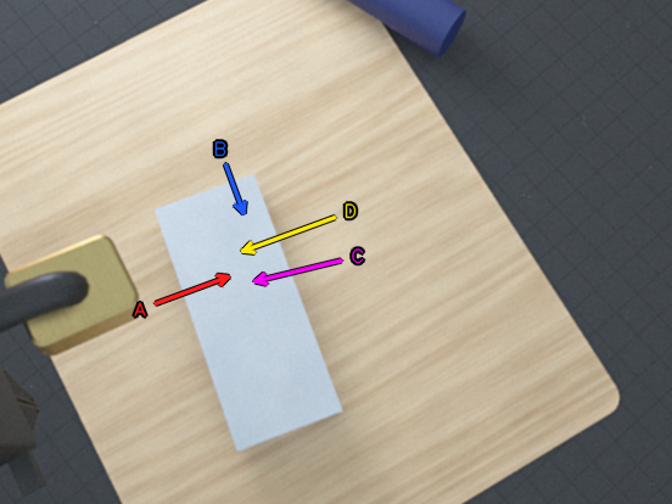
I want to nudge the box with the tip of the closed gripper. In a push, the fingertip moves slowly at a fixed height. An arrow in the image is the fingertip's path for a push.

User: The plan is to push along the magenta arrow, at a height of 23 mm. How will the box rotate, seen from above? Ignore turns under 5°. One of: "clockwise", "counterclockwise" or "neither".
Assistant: counterclockwise
